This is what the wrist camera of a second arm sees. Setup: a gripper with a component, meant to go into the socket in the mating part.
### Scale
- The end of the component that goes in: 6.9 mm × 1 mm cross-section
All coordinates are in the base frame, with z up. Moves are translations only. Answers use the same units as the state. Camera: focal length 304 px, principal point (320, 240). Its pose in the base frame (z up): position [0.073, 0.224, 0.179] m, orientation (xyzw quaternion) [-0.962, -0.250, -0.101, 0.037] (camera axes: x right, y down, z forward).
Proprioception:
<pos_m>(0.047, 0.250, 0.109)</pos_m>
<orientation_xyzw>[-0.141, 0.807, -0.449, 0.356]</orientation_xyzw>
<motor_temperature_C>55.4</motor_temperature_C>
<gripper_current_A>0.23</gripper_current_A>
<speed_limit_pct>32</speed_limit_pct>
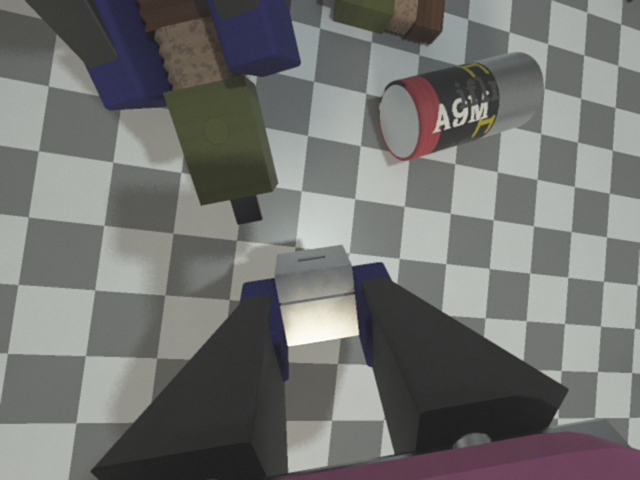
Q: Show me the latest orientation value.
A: [-0.141, 0.807, -0.449, 0.356]
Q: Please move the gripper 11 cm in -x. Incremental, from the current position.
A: (-0.110, 0.000, 0.000)
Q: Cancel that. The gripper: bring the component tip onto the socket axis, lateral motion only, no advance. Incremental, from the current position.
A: (0.011, 0.010, 0.001)
